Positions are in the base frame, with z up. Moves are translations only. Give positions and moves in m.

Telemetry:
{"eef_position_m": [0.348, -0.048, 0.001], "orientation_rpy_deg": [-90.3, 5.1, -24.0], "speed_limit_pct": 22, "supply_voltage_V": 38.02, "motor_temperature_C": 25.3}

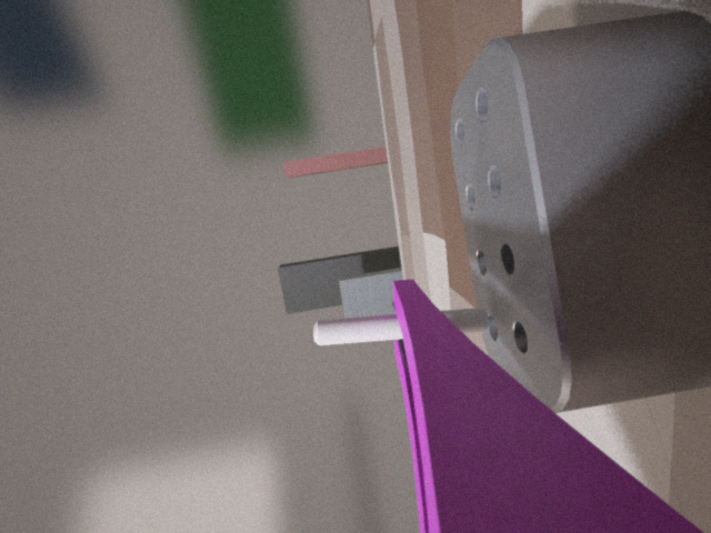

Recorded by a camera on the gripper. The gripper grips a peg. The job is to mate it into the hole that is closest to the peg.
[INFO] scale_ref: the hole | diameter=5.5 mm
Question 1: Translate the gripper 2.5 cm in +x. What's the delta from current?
[0.025, 0.000, 0.000]
